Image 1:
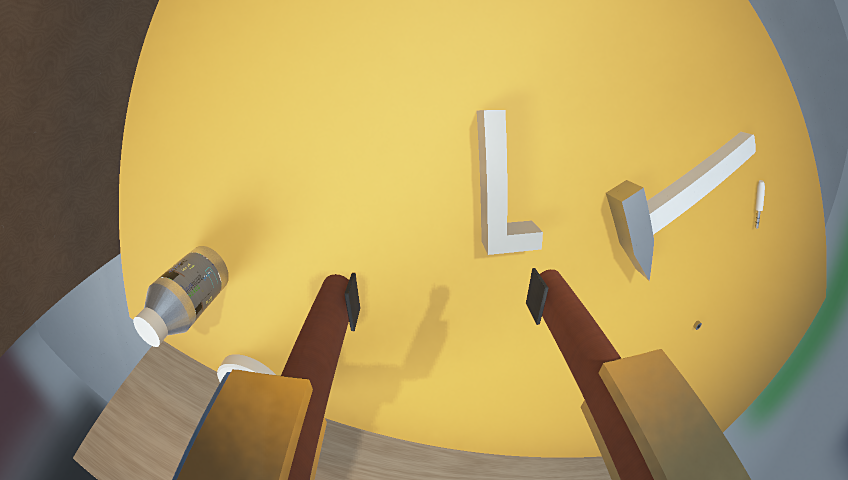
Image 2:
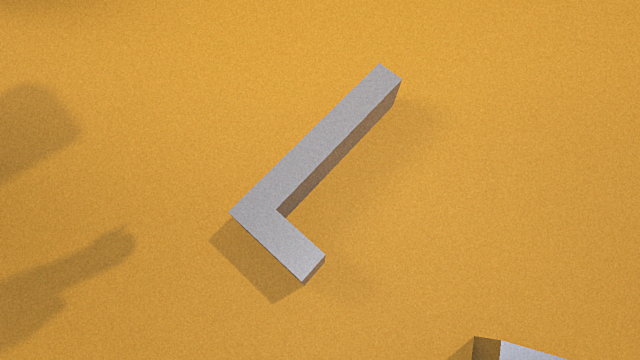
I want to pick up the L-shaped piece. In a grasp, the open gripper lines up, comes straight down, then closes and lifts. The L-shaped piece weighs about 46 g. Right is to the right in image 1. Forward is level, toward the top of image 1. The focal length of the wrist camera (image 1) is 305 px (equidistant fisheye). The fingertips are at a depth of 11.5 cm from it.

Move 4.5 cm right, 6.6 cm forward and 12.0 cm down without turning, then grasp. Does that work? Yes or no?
Yes

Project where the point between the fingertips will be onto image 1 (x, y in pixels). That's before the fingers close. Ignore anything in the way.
(494, 112)

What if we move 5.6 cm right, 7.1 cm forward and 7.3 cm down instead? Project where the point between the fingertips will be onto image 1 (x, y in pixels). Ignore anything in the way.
(533, 106)

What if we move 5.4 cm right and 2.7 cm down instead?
(549, 254)
